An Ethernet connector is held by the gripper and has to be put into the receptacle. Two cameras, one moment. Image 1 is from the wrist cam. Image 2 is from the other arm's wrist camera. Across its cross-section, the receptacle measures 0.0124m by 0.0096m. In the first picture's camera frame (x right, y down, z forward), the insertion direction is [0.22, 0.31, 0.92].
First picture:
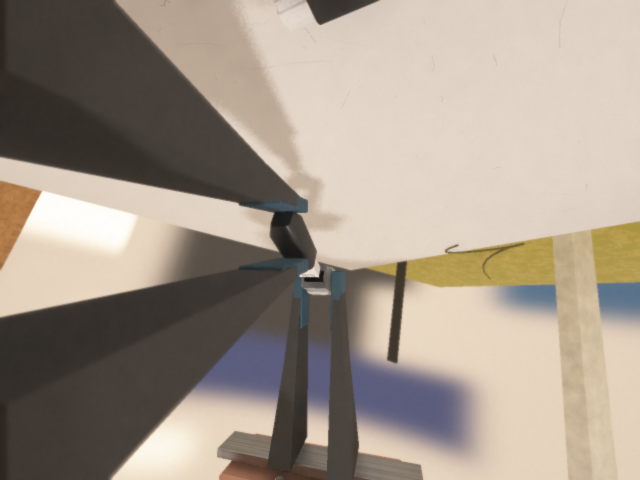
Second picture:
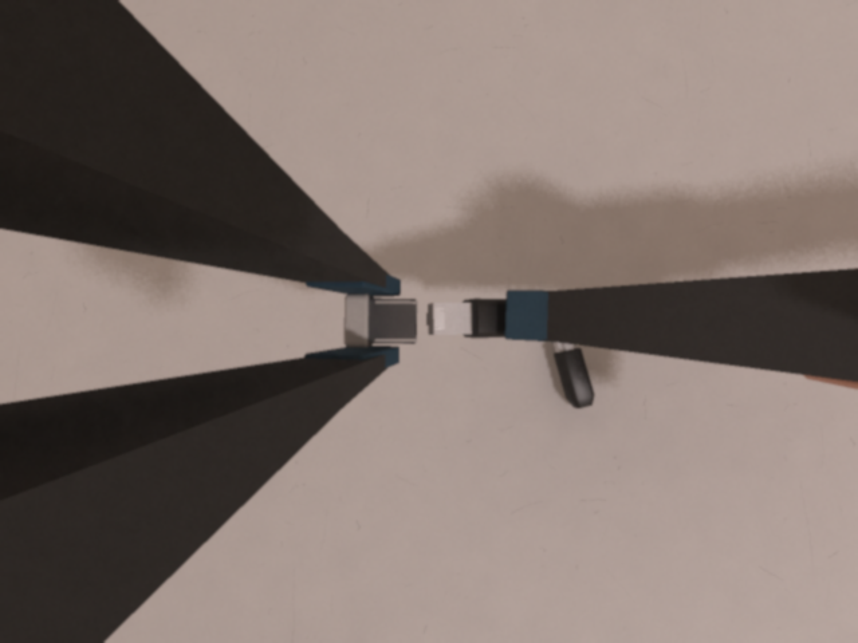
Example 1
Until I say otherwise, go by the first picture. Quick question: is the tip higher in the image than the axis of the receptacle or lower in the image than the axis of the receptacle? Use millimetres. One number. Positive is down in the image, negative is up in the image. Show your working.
Tip at [310, 272], receptacle at [313, 276]
Gap along the axis ≈ 5.1 mm
Pushed straight in, it lands at [312, 273]
Its miss has a component of 2.1 px up in the image
Scale that way ≈ 1.6 px/mm
Offset = 2.1 / 1.6 = 1.3 mm
=> -1.3
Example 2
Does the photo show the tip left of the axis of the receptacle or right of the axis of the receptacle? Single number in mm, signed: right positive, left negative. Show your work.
Tip at [310, 272], receptacle at [313, 276]
Gap along the axis ≈ 5.1 mm
Pushed straight in, it lands at [312, 273]
Its miss has a component of 1.4 px left
Scale that way ≈ 1.56 px/mm
Offset = 1.4 / 1.56 = 0.9 mm
=> -0.9
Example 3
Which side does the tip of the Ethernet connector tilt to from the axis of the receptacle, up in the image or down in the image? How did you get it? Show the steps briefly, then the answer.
Tip at [310, 272]
50 mm back along its center line: [281, 218]
If it were straight, that would be at [278, 250]
The difference has a component of 33.9 px up in the image
At about 2.13 px/mm, that's 33.9 / 2.13 = 15.9 mm
Its back end leans asin(15.9 / 50) = 19° that way, so its tip points down in the image
=> down
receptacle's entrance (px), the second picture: [416, 321]
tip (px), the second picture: [430, 318]
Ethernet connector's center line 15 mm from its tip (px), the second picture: [468, 318]
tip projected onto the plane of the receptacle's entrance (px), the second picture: [416, 318]
